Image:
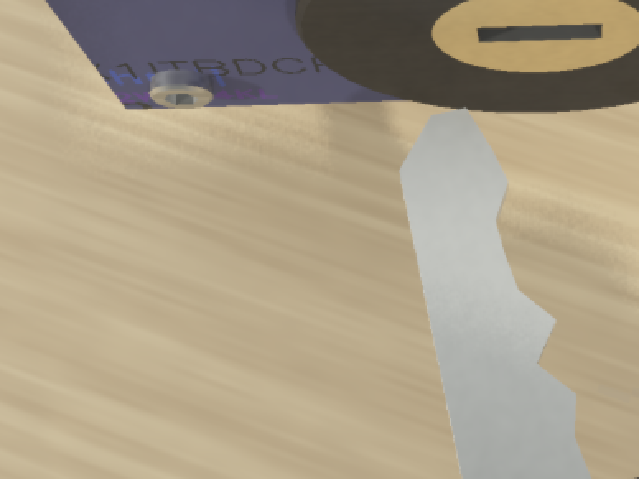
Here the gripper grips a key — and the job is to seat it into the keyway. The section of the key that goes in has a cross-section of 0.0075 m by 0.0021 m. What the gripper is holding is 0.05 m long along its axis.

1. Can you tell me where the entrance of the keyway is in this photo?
[539, 32]
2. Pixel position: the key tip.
[448, 117]
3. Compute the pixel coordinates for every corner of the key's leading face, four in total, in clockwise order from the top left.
[431, 115], [466, 107], [466, 118], [431, 126]
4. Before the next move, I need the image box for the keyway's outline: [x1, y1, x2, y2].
[476, 22, 602, 42]
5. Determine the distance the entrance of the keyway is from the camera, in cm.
9.9 cm
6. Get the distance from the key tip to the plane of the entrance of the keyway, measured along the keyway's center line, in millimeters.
4
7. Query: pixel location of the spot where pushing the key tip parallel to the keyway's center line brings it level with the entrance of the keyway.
[448, 54]
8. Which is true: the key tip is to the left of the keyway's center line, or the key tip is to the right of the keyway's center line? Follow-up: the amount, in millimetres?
6 mm left
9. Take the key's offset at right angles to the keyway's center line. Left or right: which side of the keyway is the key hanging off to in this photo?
left
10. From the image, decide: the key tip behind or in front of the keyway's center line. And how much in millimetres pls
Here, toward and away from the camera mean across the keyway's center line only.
3 mm behind
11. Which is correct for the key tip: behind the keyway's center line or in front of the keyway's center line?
Behind
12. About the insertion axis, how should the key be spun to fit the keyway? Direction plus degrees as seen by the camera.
CCW 4°
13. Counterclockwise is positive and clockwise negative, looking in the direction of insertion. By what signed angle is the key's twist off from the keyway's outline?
-4°
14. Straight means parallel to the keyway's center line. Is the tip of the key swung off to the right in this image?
No.
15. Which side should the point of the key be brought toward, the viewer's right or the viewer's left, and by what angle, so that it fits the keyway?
The viewer's right, 12°
